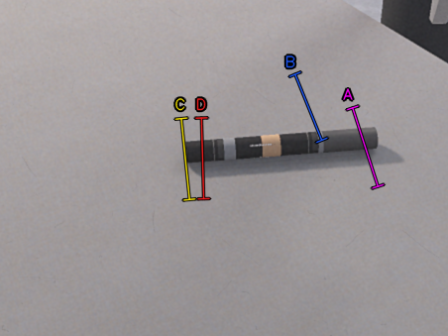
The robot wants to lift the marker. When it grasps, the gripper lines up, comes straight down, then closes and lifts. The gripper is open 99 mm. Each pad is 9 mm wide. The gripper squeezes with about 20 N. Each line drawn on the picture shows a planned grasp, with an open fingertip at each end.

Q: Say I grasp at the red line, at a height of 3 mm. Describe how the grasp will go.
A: It's held firmly, and lifts cleanly.
